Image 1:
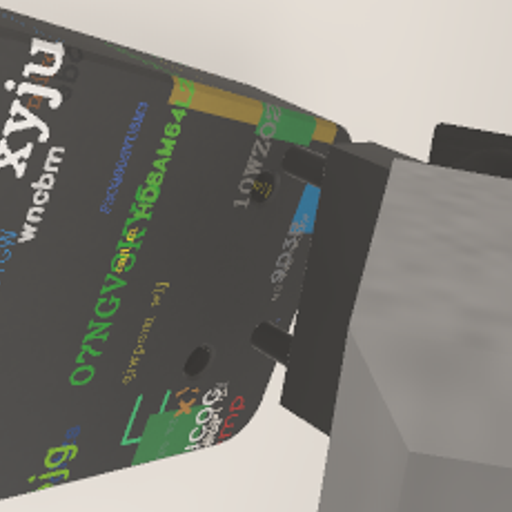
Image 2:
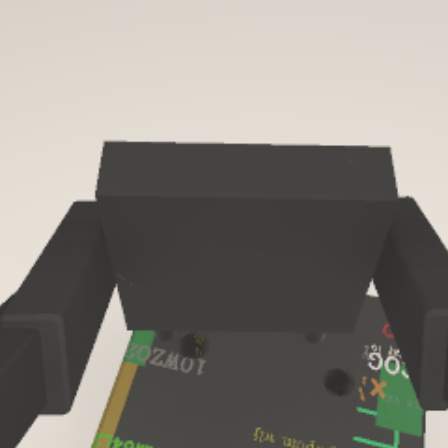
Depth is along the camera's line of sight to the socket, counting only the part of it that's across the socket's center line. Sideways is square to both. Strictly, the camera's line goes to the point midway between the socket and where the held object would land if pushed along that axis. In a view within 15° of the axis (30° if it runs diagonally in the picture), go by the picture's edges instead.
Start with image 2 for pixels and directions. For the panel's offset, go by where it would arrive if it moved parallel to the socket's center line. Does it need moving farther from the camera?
No.

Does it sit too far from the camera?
Yes.

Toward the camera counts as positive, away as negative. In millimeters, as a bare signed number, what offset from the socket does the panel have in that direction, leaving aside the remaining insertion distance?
-3.4

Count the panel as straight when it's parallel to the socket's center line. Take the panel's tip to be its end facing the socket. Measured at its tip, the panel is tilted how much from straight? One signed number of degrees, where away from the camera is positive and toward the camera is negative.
+4°

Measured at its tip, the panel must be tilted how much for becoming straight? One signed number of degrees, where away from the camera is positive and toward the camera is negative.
-4°

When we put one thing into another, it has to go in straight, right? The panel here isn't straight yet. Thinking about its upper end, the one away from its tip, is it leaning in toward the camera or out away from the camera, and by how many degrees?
In toward the camera, 4 degrees.

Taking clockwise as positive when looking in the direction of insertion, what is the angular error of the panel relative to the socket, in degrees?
-13°

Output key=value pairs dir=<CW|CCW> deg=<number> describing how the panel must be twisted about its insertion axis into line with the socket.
dir=CW deg=13

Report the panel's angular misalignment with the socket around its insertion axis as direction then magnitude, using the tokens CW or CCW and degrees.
CCW 13

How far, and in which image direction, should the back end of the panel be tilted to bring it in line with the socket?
2° to the right

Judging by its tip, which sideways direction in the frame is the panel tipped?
Right

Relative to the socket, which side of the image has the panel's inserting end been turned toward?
Right

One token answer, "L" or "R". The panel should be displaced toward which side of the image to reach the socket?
R
